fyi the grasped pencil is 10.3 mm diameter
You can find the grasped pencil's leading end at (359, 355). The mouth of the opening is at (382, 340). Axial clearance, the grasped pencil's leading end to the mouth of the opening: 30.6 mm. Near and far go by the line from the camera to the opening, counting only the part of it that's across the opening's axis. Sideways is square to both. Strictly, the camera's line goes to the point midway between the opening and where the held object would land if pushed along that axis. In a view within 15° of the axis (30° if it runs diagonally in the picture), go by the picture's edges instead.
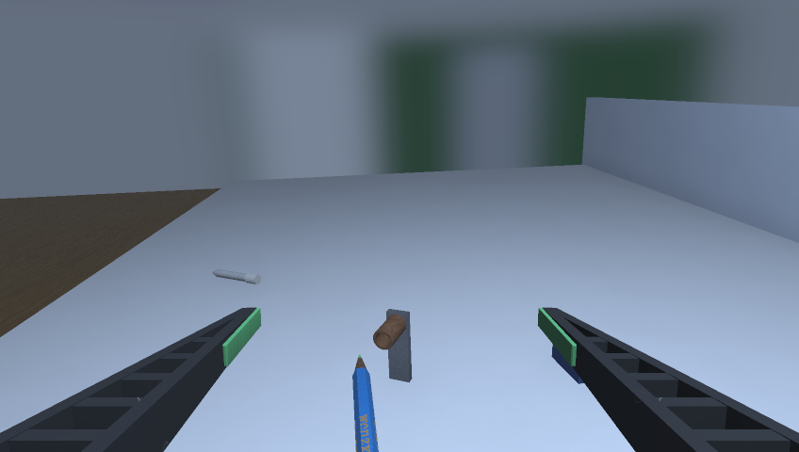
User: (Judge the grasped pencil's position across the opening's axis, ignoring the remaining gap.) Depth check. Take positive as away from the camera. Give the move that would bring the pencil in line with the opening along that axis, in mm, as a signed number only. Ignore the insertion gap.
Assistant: +2.9

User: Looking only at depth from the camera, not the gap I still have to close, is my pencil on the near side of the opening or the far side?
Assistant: It's on the near side.

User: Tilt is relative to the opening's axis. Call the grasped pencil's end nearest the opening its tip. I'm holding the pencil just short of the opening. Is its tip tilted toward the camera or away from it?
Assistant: Away from the camera.

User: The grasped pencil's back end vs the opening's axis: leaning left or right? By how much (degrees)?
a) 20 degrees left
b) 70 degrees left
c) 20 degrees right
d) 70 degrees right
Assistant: c

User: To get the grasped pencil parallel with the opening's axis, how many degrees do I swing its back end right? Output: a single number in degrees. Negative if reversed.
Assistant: -20

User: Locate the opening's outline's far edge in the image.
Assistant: (378, 345)

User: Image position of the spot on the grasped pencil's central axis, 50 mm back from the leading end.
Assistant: (363, 398)

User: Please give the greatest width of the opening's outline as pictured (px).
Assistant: 16 px

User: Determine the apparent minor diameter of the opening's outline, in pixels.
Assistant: 12 px

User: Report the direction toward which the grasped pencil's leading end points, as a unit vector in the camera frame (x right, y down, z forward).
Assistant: [-0.12, -0.22, 0.97]

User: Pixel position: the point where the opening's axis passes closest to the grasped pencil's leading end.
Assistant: (363, 363)

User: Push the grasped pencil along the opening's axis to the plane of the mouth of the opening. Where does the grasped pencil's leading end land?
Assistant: (379, 332)
